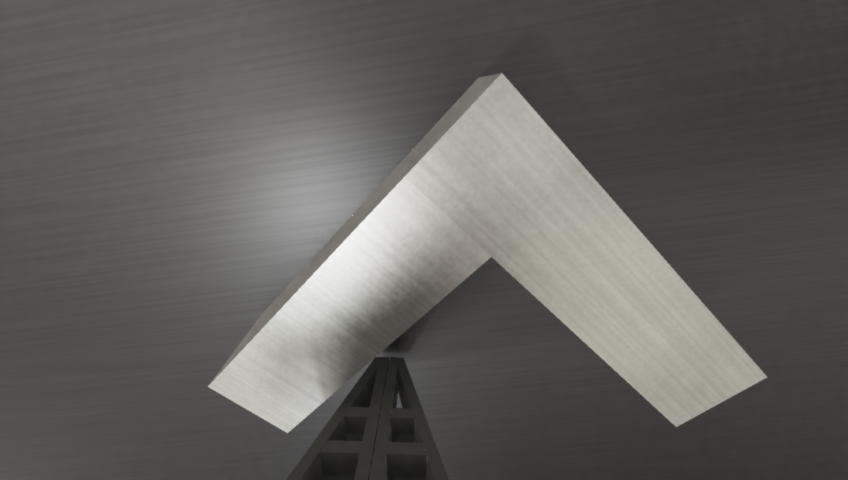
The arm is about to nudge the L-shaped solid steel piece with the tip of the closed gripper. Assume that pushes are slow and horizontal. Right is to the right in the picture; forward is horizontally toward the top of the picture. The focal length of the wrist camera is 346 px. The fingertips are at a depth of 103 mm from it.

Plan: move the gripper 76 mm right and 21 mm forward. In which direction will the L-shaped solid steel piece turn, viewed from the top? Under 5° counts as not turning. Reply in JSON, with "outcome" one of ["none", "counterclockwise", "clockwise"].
{"outcome": "counterclockwise"}
